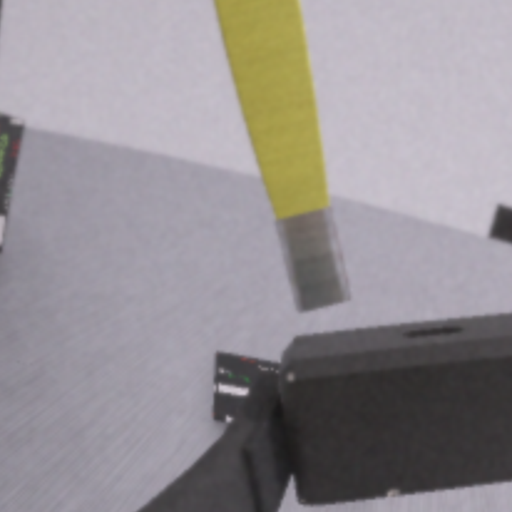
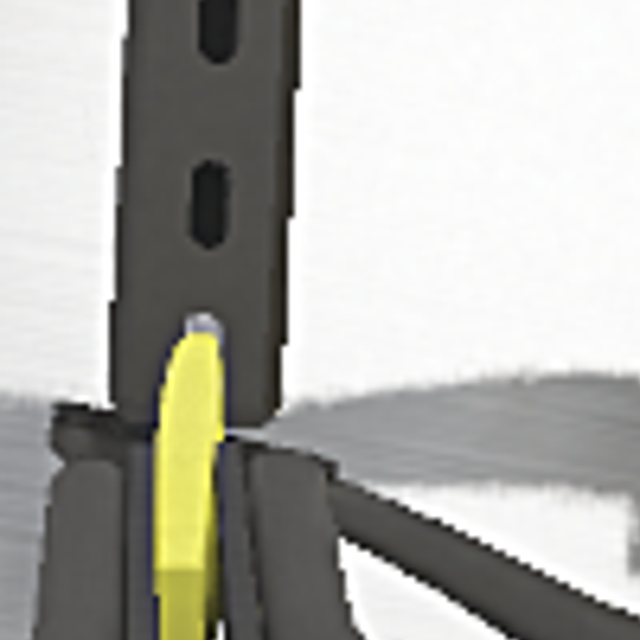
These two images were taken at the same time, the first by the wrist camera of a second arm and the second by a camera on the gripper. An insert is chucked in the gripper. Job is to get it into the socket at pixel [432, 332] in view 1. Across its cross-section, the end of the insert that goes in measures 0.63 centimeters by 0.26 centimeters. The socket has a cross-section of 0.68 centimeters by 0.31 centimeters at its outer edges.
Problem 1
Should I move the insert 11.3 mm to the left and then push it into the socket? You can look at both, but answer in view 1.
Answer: No. That move goes the wrong way. Swing the insert's rear end 7° to the right and 3° nearer to the camera, pivoting on its leading end. Twist it 6° clockwise, as seen from its rear end. Shift the insert 11.3 mm to the right. Then slide it straight in.
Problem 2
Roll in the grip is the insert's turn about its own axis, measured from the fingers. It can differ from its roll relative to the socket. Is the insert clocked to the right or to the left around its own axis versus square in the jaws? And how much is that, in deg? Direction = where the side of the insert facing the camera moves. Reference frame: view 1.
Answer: 0°
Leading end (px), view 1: [324, 305]
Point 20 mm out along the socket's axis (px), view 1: [418, 147]
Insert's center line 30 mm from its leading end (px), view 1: [263, 33]
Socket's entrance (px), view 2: [210, 204]
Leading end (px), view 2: [203, 354]
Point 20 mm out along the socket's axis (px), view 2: [228, 190]
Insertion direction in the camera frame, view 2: [-0.02, -0.18, 0.98]
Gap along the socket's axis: 4.2 mm
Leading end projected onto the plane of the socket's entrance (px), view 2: [200, 352]
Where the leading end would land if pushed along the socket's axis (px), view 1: [329, 343]
